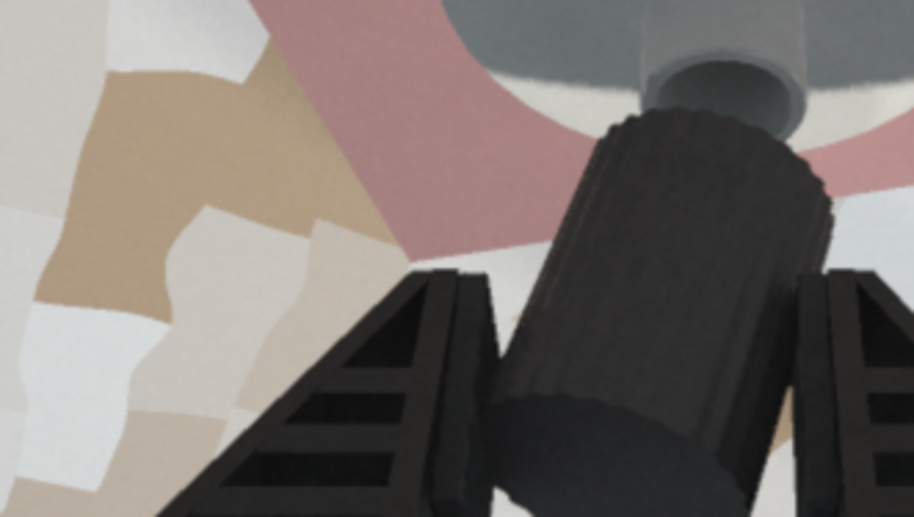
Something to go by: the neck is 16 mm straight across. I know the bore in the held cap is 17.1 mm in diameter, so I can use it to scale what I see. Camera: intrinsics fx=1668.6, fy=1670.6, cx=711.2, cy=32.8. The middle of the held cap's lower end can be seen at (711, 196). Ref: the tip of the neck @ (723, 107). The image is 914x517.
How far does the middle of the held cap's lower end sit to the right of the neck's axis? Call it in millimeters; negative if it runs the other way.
-1.1
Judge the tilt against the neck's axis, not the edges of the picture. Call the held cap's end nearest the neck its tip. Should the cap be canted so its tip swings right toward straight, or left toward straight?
Left
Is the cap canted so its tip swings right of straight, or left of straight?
Right
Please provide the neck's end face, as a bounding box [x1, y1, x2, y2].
[639, 49, 807, 162]
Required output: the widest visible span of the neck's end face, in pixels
168 px
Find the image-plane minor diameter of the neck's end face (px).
112 px
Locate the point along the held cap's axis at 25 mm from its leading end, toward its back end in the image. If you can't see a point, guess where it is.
(626, 430)
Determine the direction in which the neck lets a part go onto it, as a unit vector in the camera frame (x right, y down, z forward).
[0.00, -0.71, 0.70]
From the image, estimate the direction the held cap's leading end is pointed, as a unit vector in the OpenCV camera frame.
[0.27, -0.68, 0.68]
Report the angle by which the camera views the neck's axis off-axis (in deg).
48°
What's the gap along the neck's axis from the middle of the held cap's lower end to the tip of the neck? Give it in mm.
10.8 mm
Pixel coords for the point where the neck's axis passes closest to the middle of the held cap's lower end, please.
(724, 197)
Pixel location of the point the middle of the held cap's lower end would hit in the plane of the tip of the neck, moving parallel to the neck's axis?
(711, 107)
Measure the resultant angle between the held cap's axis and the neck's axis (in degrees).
16°
